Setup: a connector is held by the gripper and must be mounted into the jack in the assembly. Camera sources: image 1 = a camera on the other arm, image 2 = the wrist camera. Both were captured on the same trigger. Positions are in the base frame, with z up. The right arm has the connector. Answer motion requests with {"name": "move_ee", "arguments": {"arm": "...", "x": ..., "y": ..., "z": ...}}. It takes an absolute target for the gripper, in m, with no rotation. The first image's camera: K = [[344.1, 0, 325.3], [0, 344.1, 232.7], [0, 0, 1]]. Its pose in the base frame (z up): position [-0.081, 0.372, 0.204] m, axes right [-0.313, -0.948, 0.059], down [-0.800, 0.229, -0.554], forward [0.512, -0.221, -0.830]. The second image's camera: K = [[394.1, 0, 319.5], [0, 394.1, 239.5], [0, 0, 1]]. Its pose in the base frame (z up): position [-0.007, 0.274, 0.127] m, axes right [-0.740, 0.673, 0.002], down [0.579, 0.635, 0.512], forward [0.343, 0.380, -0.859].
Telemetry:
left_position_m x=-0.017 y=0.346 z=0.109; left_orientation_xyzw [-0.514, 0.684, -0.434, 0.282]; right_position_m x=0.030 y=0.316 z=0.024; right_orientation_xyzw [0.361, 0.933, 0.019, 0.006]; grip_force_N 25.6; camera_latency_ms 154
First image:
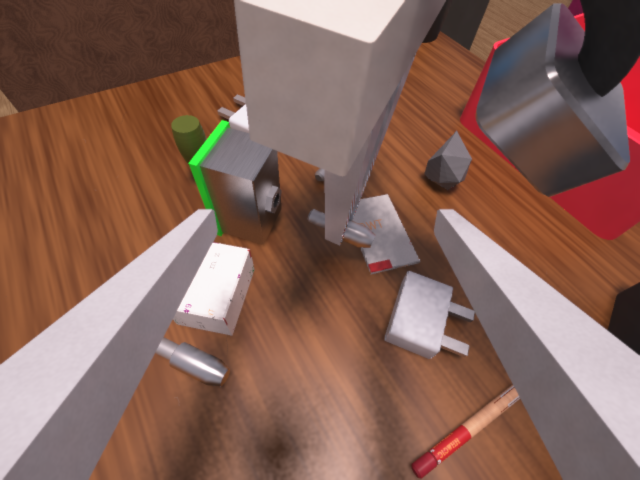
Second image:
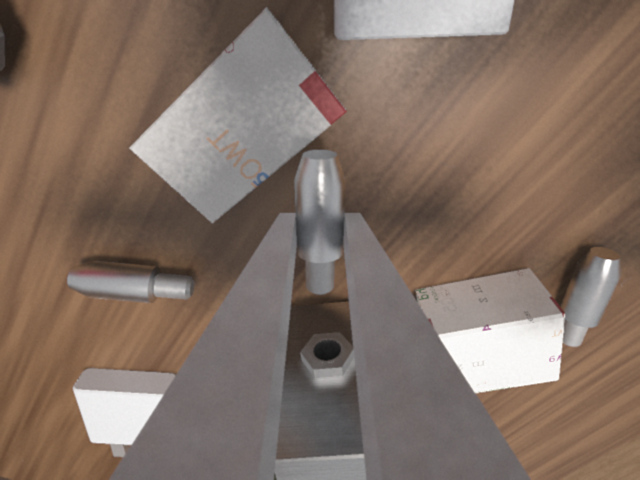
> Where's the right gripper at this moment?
x=0.030 y=0.316 z=0.024
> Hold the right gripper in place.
{"name": "move_ee", "arguments": {"arm": "right", "x": 0.030, "y": 0.316, "z": 0.024}}
